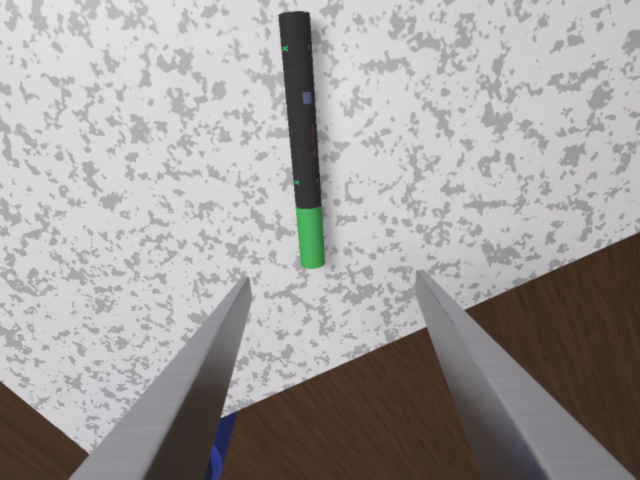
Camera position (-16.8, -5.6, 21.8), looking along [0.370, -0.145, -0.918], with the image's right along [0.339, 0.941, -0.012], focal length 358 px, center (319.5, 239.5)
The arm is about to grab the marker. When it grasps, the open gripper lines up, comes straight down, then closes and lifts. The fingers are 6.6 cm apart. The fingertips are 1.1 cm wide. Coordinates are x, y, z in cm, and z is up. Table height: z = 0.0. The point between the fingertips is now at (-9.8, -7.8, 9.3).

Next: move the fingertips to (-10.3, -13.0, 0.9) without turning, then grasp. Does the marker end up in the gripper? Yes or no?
No

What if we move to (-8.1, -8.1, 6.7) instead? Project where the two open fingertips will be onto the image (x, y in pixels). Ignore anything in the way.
(270, 289) and (405, 284)

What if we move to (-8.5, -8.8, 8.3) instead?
(247, 305) and (396, 300)

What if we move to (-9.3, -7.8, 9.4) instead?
(255, 298) and (418, 292)

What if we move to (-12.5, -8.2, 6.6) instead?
(230, 209) and (378, 203)

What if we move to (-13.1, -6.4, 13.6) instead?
(214, 252) and (477, 241)

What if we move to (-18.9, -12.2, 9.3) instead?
(13, 99) and (212, 89)

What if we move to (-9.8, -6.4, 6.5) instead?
(289, 248) and (431, 242)

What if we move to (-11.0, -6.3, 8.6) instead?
(277, 243) and (441, 237)
